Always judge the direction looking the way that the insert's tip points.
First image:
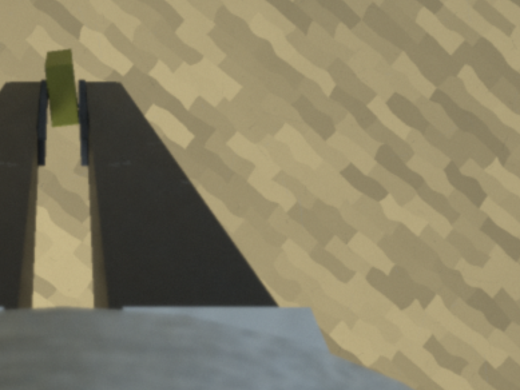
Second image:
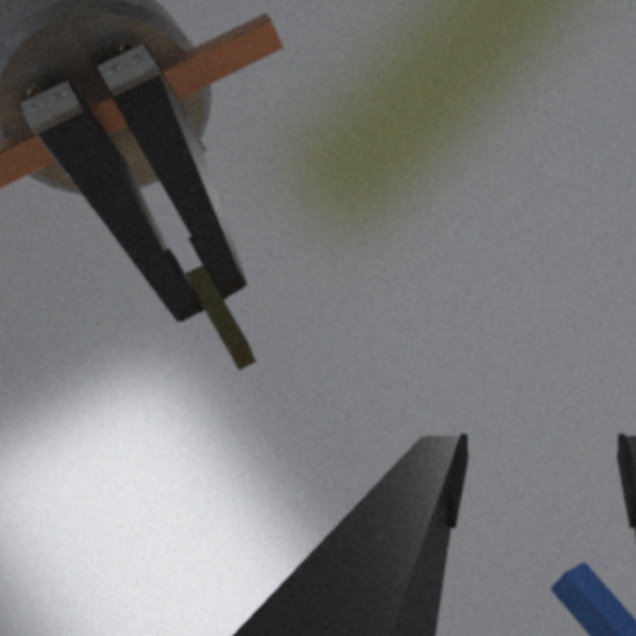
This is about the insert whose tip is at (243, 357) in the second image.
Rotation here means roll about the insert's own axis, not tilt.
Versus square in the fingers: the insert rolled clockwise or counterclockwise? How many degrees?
Counterclockwise, 7°
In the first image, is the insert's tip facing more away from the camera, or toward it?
Away
